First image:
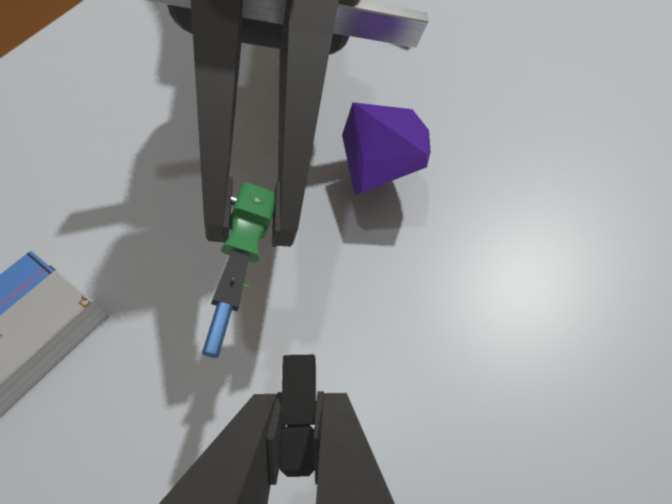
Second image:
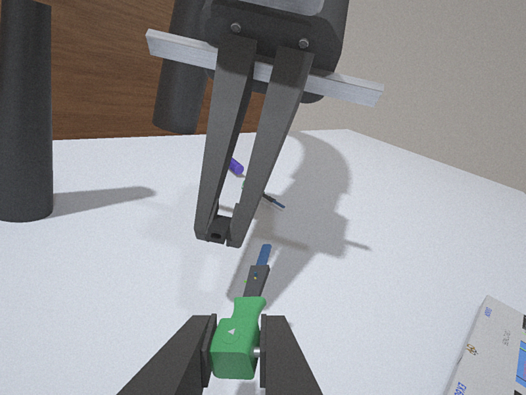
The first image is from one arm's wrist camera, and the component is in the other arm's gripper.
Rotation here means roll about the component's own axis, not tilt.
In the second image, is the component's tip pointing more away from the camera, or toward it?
Away
